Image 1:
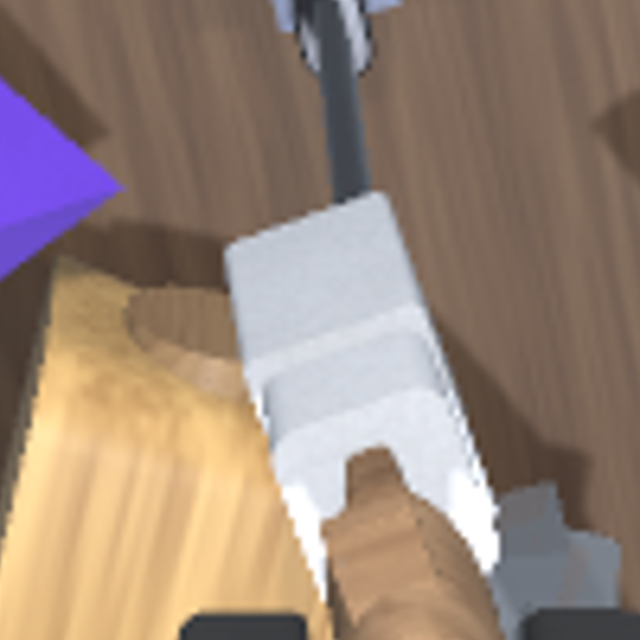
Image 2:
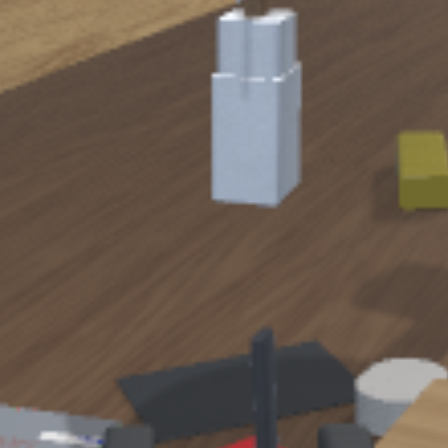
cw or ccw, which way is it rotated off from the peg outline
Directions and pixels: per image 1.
ccw
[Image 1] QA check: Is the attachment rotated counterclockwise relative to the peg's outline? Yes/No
Yes
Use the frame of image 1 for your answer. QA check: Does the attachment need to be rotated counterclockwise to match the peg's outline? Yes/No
No
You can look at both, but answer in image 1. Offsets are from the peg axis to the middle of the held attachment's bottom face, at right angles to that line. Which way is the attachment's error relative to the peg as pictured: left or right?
Left
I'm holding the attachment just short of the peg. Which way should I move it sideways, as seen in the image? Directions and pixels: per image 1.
Right.
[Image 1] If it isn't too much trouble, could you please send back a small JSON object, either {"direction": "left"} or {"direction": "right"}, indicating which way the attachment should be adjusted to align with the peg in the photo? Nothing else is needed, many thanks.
{"direction": "right"}
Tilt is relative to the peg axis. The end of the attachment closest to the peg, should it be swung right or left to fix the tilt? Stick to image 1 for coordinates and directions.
It should be swung right.
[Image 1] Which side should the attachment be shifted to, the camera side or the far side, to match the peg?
The far side, 4.4 mm.
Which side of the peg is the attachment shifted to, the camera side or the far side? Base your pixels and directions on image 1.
The camera side, 4.4 mm.
